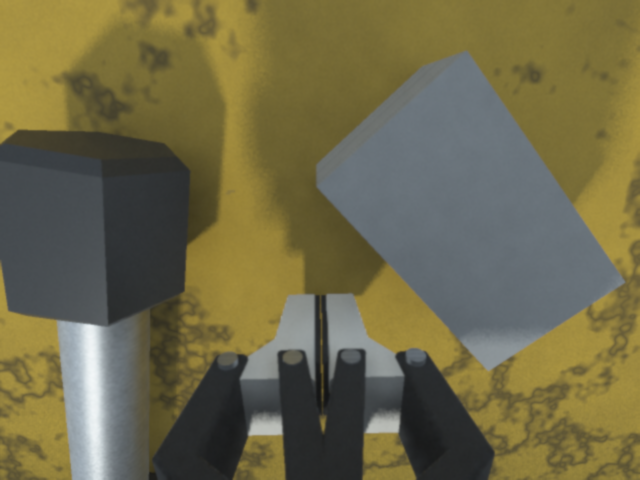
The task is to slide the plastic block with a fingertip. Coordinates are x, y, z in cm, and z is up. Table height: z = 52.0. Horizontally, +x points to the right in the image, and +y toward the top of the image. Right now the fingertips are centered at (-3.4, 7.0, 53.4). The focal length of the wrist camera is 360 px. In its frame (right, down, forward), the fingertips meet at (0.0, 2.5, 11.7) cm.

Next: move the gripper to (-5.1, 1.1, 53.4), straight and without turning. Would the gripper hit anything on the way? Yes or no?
No

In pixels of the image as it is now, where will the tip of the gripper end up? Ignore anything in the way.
(277, 450)

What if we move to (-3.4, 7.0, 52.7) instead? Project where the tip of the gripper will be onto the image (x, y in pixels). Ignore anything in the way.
(320, 308)

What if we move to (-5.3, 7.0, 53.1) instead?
(265, 314)

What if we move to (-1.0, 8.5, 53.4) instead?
(398, 276)
